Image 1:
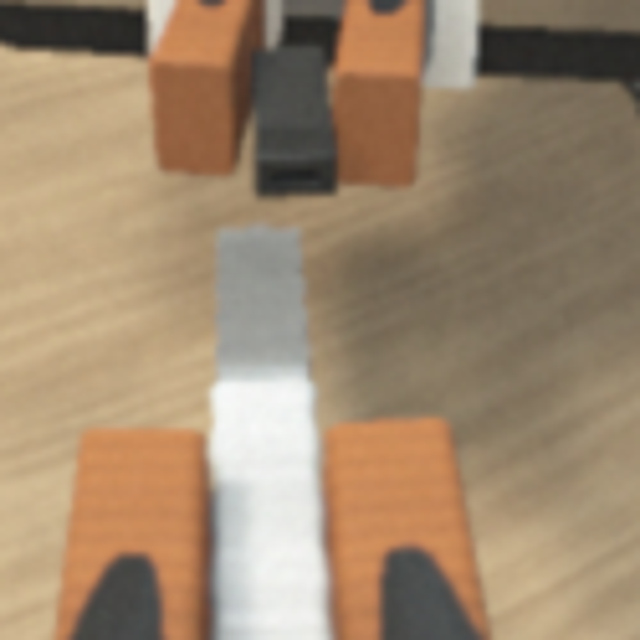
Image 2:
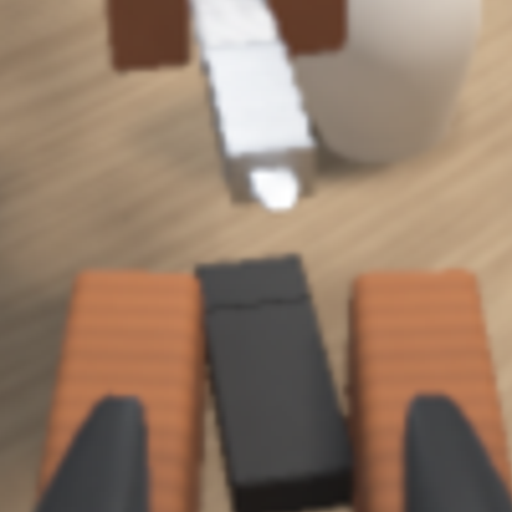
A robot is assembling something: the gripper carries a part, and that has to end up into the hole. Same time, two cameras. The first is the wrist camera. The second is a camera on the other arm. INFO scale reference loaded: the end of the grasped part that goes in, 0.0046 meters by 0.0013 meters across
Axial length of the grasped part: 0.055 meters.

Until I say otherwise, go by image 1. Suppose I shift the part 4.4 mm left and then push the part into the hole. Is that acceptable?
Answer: No. That move goes the wrong way. Move the part 4.4 mm right. Then guide it straight in.

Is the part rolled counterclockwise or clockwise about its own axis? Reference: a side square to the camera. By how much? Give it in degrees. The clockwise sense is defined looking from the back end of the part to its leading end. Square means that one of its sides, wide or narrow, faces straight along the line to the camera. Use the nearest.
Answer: Unclear from this view: probably between 32 degrees clockwise and 4 degrees counterclockwise. A closer look or another angle would help.

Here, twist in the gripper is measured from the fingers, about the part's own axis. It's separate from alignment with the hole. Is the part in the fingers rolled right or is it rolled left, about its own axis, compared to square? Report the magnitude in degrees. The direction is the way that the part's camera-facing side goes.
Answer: Can't tell exactly from this view: somewhere between 21 degrees left and 13 degrees right. I'd look again from closer, or from another side.
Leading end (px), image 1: x=258, y=226
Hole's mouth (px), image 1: x=296, y=178
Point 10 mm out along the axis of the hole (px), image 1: x=300, y=235
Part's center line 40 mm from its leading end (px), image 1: x=268, y=537
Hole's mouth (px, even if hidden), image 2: x=247, y=279
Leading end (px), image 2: x=280, y=208
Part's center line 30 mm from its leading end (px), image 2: x=235, y=34
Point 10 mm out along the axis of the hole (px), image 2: x=232, y=205
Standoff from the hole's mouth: 8.6 mm
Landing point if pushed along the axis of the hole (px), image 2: x=296, y=271
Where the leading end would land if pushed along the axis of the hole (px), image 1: x=256, y=177
